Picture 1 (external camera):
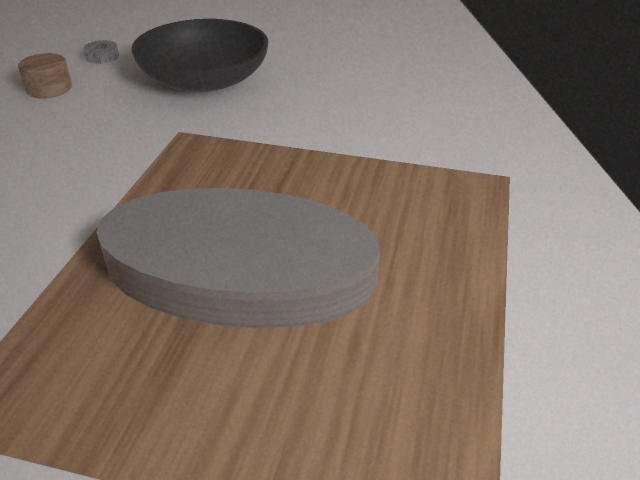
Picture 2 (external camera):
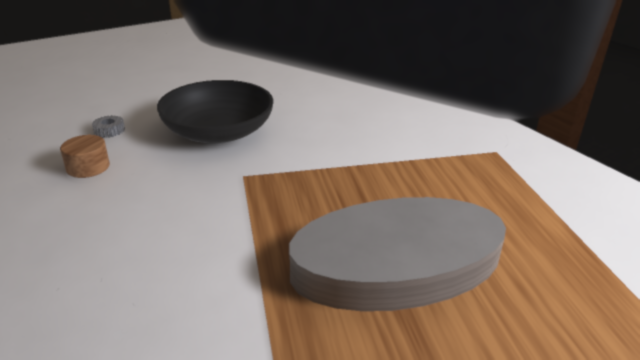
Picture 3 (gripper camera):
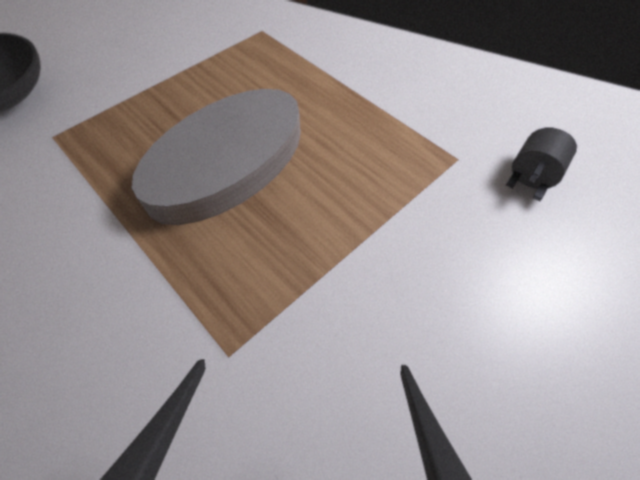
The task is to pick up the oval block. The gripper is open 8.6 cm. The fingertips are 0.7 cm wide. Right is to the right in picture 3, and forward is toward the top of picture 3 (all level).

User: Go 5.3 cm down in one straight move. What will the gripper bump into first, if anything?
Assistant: Nothing
